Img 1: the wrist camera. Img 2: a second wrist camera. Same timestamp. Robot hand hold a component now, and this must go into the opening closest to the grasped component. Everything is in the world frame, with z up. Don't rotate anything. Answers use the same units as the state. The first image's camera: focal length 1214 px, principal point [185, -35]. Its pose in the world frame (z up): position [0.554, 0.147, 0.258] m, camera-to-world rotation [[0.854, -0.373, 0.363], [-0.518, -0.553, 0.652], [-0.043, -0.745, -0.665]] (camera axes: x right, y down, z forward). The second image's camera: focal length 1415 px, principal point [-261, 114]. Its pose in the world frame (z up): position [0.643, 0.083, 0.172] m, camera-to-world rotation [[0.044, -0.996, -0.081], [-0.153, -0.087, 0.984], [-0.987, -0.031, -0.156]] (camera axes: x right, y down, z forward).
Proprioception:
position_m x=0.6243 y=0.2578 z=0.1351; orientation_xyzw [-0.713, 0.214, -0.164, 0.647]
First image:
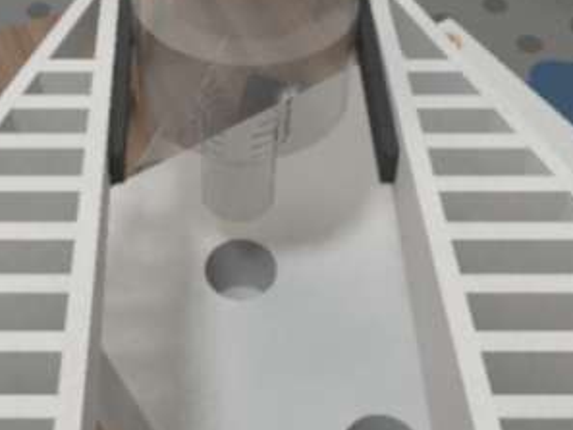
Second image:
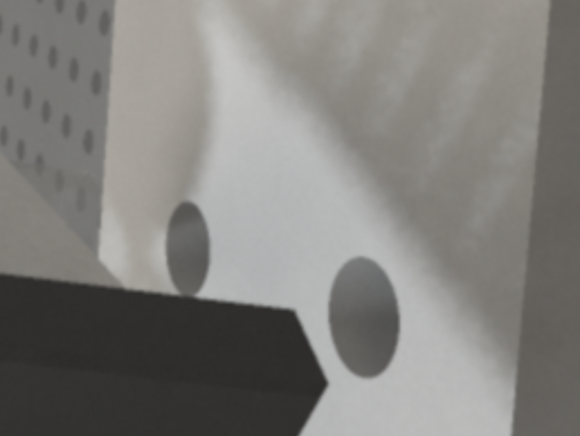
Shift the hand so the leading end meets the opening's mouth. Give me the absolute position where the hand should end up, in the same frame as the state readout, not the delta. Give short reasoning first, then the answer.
Now at x=0.6243 y=0.2578 z=0.1351
Move by x=-0.0029 y=-0.0051 z=-0.0114
x: 0.6243 - 0.0029 = 0.6214
y: 0.2578 - 0.0051 = 0.2527
z: 0.1351 - 0.0114 = 0.1237
So: x=0.6214 y=0.2527 z=0.1237
